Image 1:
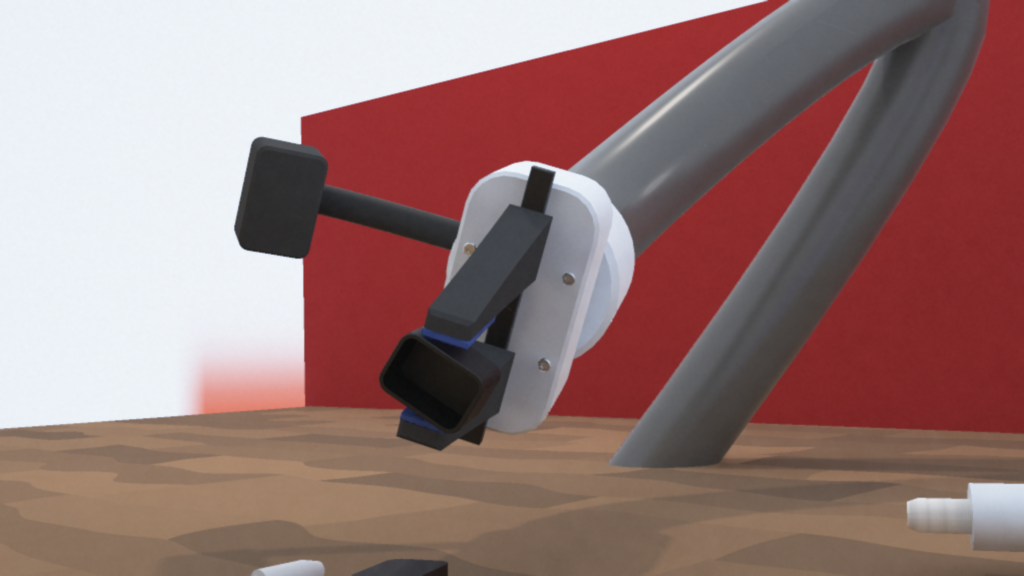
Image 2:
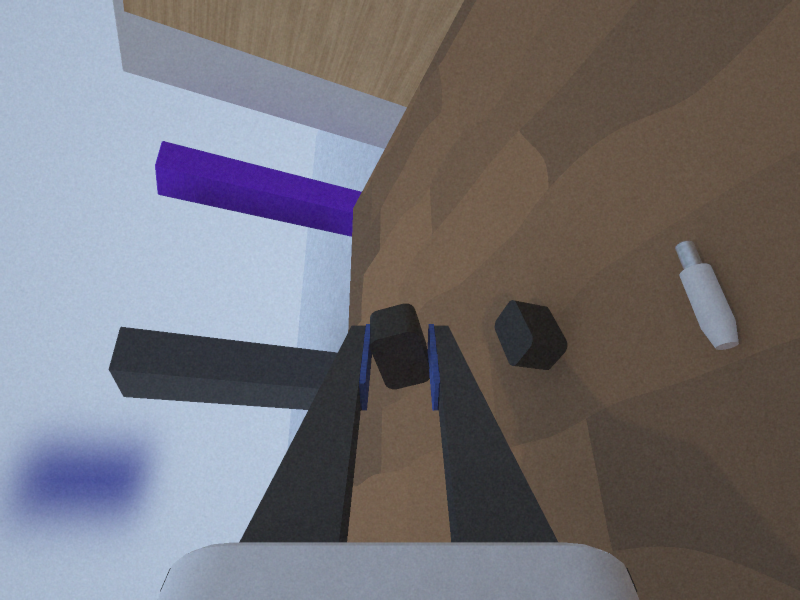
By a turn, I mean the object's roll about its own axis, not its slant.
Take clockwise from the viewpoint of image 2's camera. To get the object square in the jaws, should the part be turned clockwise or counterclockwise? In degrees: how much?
16 deg clockwise
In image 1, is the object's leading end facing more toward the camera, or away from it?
toward
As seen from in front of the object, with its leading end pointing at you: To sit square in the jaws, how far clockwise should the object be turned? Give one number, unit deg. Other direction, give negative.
-16
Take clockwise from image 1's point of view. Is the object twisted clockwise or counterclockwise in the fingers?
clockwise
